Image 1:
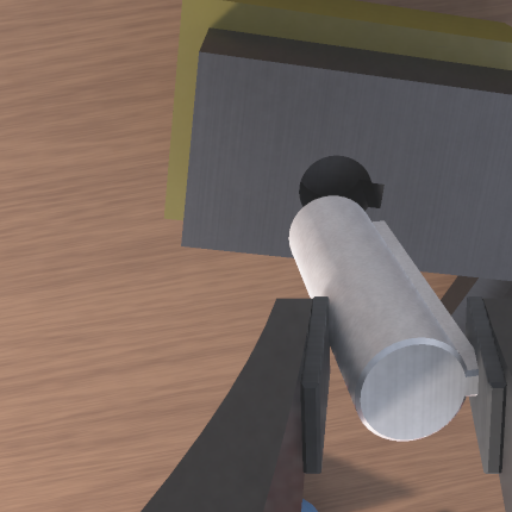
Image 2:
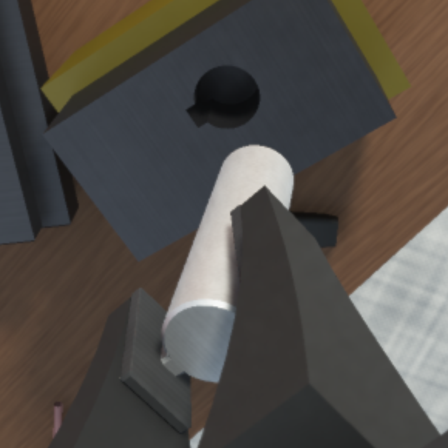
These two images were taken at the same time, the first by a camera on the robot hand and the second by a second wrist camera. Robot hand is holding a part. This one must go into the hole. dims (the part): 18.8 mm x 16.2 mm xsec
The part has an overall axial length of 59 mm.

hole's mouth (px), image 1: (336, 191)
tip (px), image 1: (329, 234)
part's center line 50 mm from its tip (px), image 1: (396, 360)
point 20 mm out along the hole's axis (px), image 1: (342, 218)
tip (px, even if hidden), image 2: (256, 177)
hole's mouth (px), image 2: (226, 97)
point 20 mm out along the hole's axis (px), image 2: (223, 120)
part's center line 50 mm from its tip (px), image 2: (220, 310)
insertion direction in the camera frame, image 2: [0.09, -0.39, 0.92]
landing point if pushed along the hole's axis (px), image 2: (258, 107)
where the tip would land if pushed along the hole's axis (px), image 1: (316, 160)
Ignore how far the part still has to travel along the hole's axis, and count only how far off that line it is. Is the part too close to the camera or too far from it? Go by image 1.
Too close
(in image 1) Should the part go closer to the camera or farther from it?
Farther
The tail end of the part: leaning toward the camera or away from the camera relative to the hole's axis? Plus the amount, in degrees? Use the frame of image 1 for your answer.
away, 3°
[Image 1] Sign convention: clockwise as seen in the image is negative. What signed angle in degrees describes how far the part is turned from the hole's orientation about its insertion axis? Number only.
9
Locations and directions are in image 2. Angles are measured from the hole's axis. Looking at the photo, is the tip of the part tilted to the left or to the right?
To the right.
